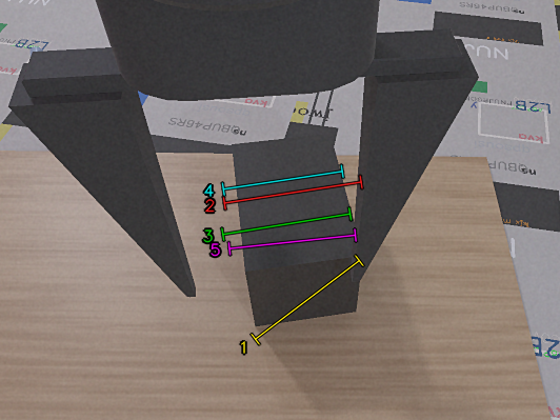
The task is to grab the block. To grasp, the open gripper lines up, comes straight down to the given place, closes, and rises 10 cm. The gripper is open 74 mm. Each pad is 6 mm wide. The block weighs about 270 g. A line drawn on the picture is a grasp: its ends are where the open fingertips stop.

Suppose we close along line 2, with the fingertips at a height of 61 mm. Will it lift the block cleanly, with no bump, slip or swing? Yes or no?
No
